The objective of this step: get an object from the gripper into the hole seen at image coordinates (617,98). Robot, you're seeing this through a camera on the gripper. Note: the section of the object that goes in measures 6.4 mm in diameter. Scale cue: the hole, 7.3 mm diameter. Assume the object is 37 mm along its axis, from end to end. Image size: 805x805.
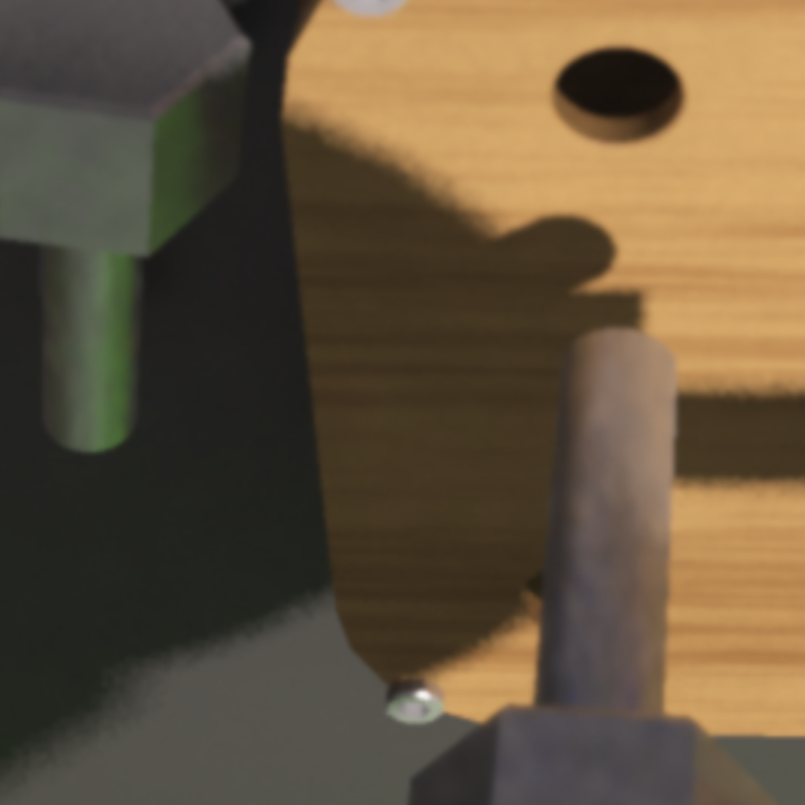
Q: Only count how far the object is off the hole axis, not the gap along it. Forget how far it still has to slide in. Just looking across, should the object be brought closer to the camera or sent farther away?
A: closer
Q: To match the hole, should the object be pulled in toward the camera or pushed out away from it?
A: Pulled in
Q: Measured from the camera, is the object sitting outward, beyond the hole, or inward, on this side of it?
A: Outward
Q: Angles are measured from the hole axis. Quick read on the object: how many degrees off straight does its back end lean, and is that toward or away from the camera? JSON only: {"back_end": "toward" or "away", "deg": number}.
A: {"back_end": "away", "deg": 2}
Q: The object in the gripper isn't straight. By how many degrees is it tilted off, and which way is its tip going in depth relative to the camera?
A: 2°, tip toward the camera
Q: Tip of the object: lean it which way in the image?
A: Left
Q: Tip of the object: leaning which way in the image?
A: Right
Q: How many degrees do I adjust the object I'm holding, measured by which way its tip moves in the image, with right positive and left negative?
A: -3°
